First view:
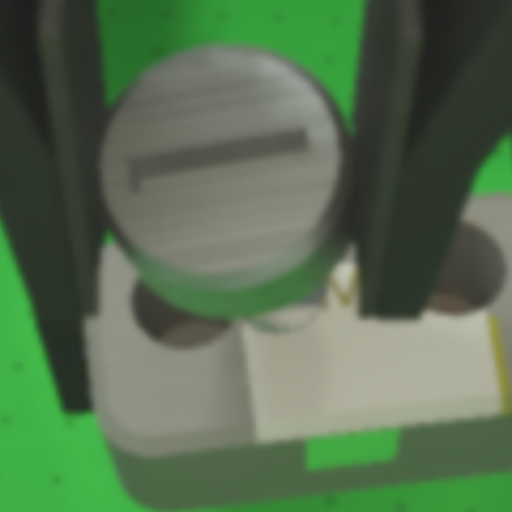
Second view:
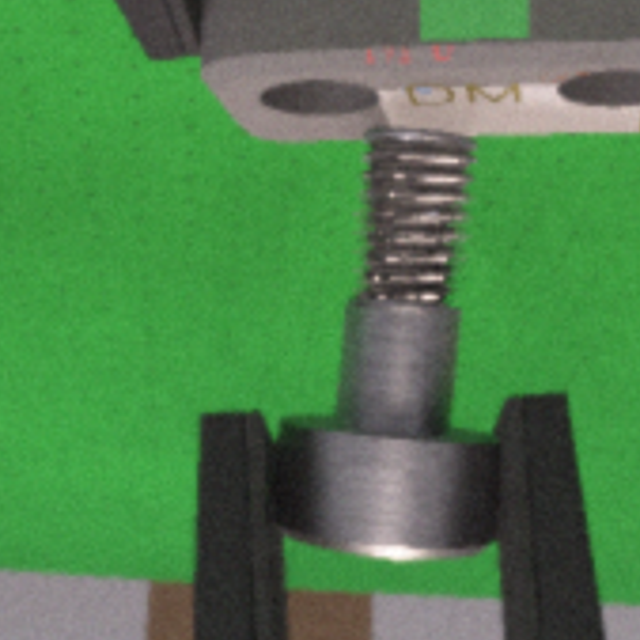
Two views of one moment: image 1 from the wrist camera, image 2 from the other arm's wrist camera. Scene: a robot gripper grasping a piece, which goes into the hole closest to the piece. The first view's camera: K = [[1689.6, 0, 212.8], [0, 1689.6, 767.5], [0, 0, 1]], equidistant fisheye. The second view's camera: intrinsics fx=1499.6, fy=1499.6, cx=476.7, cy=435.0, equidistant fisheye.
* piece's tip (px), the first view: x=276, y=283
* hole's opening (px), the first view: x=185, y=299
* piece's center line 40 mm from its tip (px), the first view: x=219, y=162
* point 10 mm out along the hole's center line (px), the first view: x=178, y=260
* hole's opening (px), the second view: x=320, y=98
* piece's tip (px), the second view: x=421, y=135
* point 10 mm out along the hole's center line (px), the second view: x=319, y=195
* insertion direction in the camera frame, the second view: [-0.01, -1.00, 0.08]
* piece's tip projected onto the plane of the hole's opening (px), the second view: x=421, y=98
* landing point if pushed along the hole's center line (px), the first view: x=277, y=297
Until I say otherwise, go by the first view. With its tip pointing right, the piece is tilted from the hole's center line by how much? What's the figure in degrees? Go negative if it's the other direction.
7
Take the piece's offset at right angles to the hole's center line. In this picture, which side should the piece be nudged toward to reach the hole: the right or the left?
It should be nudged toward the left.
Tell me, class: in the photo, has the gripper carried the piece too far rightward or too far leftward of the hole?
It has carried it too far rightward.
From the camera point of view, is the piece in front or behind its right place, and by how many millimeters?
In front, 1.1 mm
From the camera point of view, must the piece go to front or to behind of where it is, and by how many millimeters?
To behind, 1.1 mm
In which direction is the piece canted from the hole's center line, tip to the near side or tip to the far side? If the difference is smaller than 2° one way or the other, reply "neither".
far side
